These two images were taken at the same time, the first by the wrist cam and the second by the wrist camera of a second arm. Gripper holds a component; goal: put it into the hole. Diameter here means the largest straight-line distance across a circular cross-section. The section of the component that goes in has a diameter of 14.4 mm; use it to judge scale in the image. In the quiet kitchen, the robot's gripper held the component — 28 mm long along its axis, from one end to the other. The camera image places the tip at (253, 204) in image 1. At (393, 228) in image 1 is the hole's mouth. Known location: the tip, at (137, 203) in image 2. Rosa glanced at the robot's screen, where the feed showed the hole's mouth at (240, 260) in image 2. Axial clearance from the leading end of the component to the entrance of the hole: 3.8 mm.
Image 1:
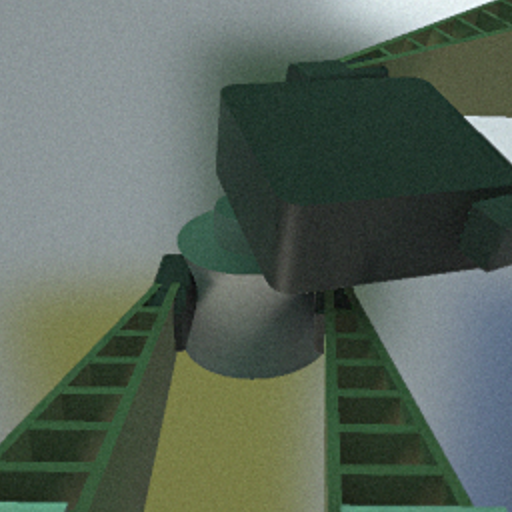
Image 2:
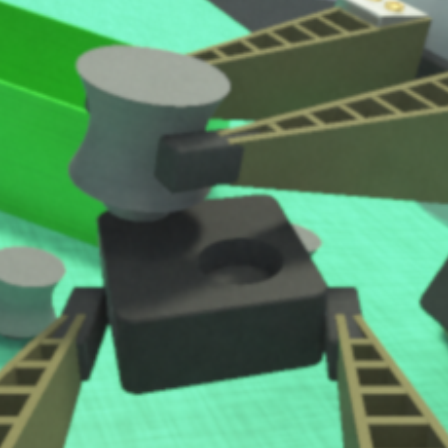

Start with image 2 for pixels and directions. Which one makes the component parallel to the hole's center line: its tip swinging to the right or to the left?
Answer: right

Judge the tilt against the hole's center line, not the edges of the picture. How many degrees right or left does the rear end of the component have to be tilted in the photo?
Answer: 10° left.

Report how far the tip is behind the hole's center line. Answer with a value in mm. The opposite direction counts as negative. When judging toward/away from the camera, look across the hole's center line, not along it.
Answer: +16.5

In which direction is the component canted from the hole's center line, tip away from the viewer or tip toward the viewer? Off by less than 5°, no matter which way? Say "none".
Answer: none

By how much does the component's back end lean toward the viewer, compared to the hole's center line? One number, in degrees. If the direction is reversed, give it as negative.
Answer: +1
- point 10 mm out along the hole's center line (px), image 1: (384, 275)
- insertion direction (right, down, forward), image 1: [0.12, -0.84, -0.53]
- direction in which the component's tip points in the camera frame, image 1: [0.01, -0.91, -0.42]
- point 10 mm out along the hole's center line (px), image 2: (240, 213)
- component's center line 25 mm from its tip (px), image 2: (152, 86)
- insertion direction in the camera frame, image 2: [-0.03, 0.87, 0.49]
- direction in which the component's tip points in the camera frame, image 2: [-0.20, 0.85, 0.48]
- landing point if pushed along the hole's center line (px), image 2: (138, 219)
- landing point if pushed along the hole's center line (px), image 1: (255, 186)

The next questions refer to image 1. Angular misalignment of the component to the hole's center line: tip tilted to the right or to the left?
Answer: left

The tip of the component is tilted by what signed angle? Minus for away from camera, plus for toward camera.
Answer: -7°

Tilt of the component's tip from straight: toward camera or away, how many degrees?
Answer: Away, 7°
